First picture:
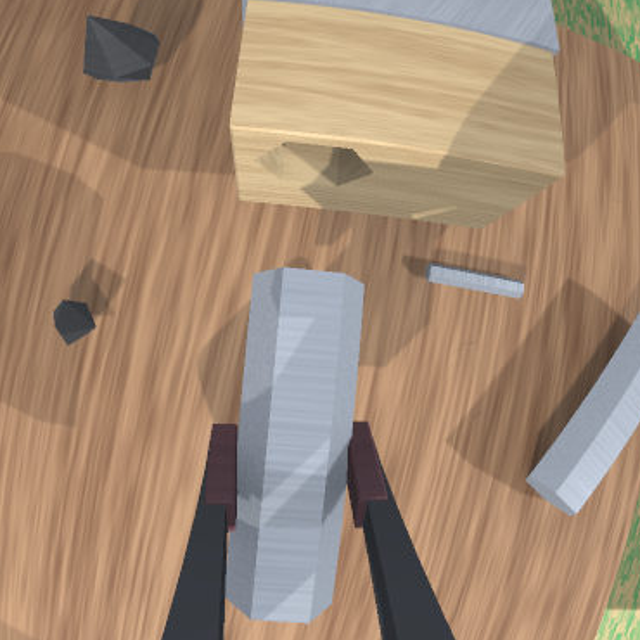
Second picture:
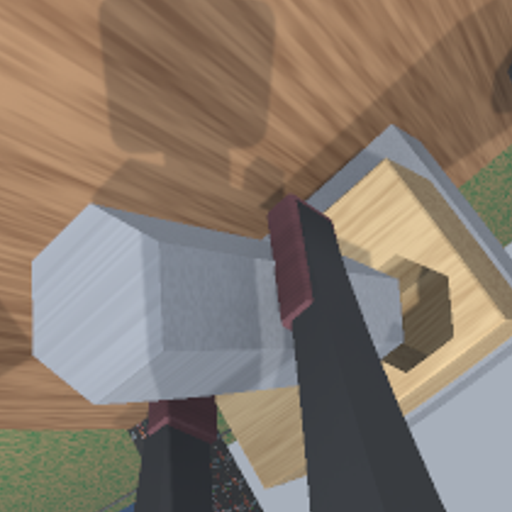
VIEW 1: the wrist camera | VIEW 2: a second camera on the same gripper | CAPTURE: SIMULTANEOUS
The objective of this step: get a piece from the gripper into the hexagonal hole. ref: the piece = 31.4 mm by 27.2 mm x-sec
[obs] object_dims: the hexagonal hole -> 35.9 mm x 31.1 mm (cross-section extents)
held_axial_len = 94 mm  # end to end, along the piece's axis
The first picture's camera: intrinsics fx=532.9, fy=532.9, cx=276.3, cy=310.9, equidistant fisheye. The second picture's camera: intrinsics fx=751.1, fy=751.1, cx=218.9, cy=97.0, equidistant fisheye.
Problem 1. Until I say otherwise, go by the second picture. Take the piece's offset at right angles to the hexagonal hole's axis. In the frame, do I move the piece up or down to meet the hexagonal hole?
up
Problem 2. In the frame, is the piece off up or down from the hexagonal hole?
down
